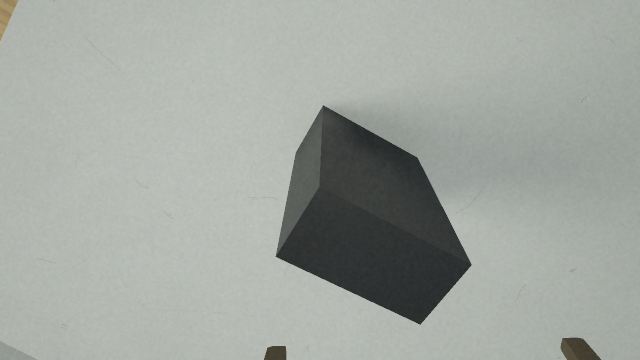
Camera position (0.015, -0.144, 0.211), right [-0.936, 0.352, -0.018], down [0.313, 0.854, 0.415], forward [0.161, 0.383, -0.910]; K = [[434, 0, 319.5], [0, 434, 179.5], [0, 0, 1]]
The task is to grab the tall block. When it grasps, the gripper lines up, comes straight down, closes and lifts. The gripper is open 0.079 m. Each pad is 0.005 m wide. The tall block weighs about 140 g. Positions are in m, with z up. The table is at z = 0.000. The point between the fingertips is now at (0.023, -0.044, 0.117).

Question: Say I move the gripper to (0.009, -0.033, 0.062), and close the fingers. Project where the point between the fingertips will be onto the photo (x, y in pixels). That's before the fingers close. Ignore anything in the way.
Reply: (437, 255)

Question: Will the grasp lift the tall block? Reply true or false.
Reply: false

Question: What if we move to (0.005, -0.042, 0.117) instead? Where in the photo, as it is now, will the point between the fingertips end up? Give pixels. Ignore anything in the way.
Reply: (485, 337)

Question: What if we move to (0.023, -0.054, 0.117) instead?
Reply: (413, 322)
